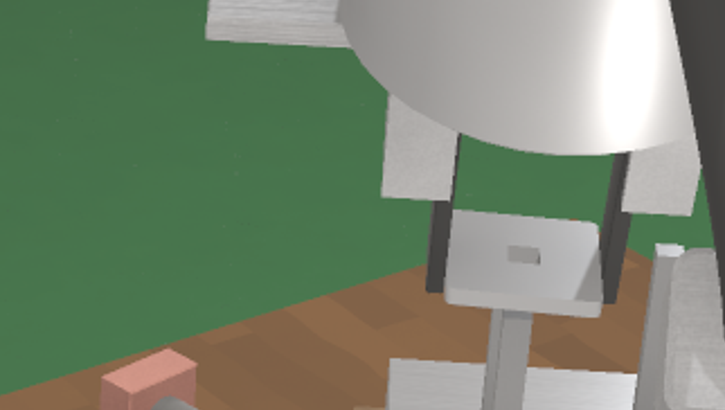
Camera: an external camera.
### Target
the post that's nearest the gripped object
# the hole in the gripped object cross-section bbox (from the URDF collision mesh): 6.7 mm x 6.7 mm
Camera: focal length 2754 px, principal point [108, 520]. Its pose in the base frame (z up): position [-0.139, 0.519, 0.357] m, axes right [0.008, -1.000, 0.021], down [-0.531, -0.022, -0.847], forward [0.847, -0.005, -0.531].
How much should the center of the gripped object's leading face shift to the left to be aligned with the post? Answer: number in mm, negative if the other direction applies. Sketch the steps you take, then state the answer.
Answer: Lower end at [521, 271], post at [517, 312]
Gap along the axis ≈ 9.7 mm
Pushed straight on, it lands at [516, 312]
Its miss has a component of 1.3 px to the left
Scale that way ≈ 4.77 px/mm
Offset = 1.3 / 4.77 = 0.3 mm
So: -0.3
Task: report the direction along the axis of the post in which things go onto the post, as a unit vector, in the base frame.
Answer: [0.00, 0.00, -1.00]
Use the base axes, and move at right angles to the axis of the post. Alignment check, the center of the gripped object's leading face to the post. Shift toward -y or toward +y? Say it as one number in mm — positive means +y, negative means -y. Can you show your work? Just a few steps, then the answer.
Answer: Move to the right ≈ 0.3 mm, along [-0.17, -0.99, 0.00]
Move further from the camera ≈ -0.1 mm, along [0.99, -0.17, 0.00]
y: 0.3 × -0.99 + -0.1 × -0.17 = -0.3 mm
So: -0.3
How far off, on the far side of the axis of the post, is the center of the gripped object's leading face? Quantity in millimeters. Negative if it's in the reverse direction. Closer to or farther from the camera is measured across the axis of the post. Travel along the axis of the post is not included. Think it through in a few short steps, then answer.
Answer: Lower end at [521, 271], post at [517, 312]
Gap along the axis ≈ 9.7 mm
Pushed straight on, it lands at [516, 312]
Its miss has a component of 0.3 px further from the camera
Scale that way ≈ 2.17 px/mm
Offset = 0.3 / 2.17 = 0.1 mm
So: 0.1
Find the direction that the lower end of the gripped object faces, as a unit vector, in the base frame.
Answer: [0.09, 0.03, -1.00]
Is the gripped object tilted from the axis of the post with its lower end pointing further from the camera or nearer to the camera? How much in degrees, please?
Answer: further, 5 degrees
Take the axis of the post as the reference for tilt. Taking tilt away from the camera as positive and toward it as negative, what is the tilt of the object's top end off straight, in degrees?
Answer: -5°
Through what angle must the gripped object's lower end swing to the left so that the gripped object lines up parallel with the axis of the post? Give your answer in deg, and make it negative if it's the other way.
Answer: -2
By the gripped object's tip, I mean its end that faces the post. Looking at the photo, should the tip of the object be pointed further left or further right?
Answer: It should be pointed further right.
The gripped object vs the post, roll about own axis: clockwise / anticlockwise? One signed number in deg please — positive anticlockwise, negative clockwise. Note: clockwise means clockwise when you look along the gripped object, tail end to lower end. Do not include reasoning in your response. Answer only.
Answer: 0
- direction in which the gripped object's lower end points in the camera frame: [-0.05, 0.80, 0.60]
